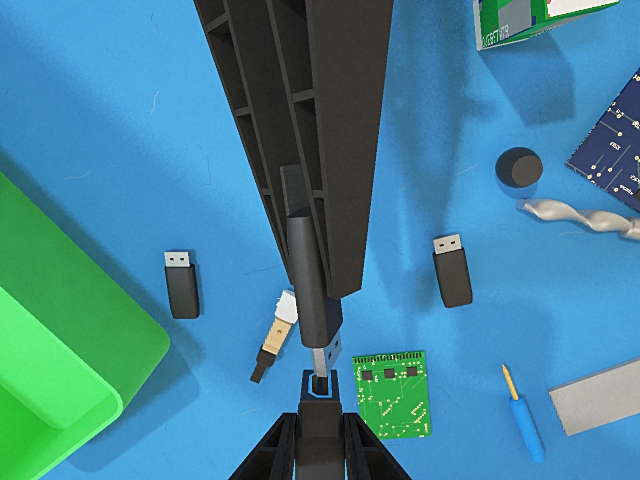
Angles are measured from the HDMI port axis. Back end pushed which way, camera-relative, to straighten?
Away from the camera.
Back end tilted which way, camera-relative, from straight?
Toward the camera.
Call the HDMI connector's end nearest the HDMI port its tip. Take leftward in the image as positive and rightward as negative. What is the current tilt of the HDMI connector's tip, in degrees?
-6.6°
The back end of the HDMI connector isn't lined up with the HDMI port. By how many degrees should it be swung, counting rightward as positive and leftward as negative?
+6.6°
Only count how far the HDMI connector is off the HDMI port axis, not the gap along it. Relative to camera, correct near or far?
Far
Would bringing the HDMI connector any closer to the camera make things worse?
Yes
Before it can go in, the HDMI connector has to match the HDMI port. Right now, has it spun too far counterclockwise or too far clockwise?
clockwise
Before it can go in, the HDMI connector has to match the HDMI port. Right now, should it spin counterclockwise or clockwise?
counterclockwise
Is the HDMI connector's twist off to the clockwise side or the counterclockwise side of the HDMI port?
clockwise
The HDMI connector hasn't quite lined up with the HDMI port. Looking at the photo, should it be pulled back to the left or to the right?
It should be pulled back to the left.
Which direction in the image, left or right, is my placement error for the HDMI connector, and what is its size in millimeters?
Right, 2.0 mm
